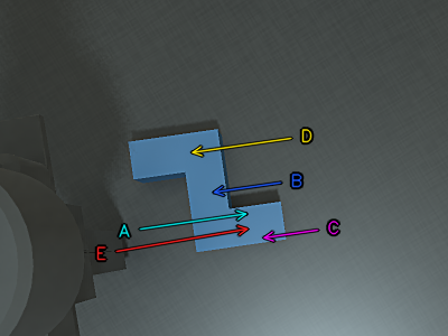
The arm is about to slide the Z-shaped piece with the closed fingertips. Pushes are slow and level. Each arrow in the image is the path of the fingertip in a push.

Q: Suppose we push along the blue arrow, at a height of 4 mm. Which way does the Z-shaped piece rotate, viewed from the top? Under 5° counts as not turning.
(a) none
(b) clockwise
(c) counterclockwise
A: a
